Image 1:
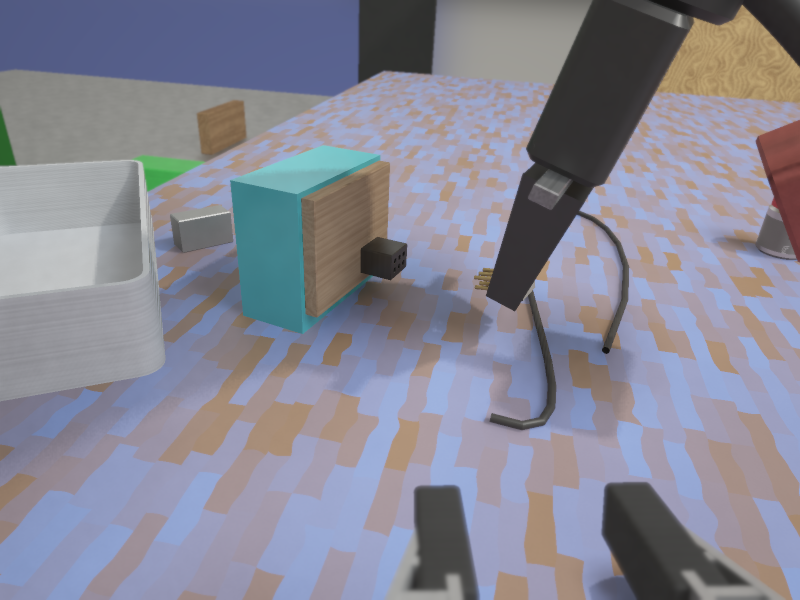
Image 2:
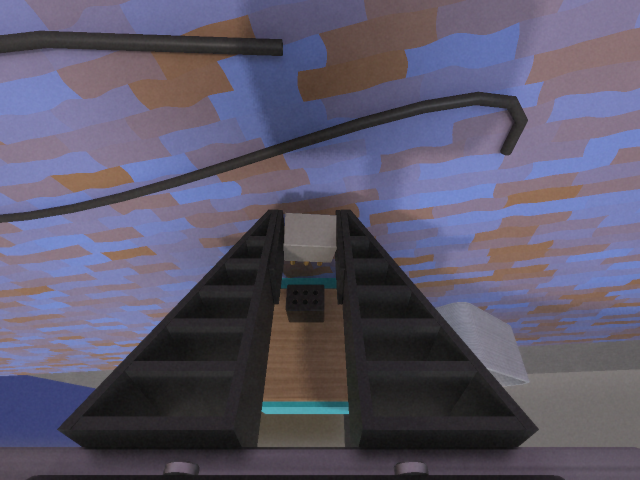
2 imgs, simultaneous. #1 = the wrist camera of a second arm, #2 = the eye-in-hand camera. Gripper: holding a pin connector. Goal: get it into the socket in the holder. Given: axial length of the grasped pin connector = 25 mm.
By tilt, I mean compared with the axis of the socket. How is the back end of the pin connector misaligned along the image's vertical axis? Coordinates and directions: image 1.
Tilted up
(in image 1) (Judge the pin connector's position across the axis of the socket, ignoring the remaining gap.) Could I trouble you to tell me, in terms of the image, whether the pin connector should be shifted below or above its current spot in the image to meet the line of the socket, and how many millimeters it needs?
Below, 1.3 mm
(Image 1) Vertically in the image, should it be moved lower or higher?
Lower
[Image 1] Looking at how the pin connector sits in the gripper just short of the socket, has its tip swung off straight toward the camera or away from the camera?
Its tip has swung 10° away from the camera.
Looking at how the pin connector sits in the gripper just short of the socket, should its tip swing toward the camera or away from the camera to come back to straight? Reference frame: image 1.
Its tip should swing 10° toward the camera.
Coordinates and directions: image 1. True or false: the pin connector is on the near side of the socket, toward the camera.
True
